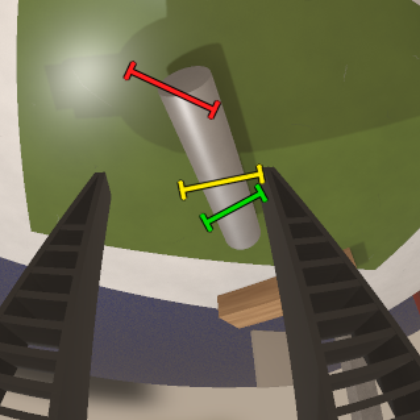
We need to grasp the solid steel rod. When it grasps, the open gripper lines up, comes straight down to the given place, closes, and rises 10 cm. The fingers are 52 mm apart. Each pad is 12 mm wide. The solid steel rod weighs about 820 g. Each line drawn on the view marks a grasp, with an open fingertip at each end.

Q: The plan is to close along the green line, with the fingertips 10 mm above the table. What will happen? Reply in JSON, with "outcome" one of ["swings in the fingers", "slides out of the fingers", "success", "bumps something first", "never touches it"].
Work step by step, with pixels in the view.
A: Open fingertips: (206, 222) and (261, 193)
Way in: clear.
The fingers overlap it by 21 mm from their tips.
Width at the pads: 36 mm
Once gripped, the pads press on it about 20° from head-on.
Weight: about 820 g
Center of mass: (220, 174), 44 mm horizontally from the middle of where it's gripped
That's more twist than the pads can resist.
Answer: {"outcome": "swings in the fingers"}
